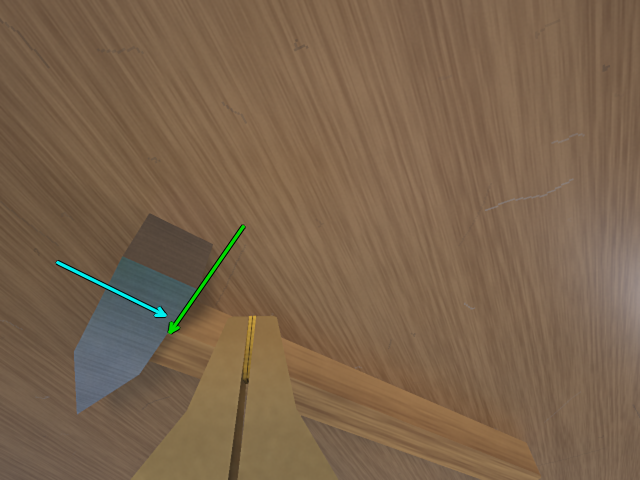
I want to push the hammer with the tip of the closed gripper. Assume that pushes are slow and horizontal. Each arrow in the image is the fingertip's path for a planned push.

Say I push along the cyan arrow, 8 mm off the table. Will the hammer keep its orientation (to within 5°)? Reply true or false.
true
